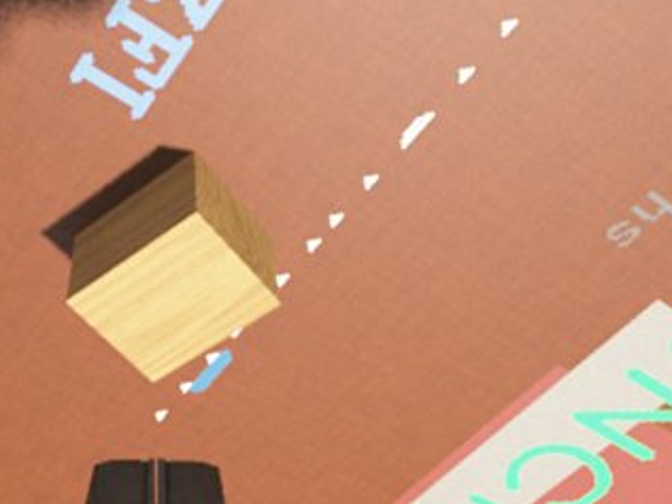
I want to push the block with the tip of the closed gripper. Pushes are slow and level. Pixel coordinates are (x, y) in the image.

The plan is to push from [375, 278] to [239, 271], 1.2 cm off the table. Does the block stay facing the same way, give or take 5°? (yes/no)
yes
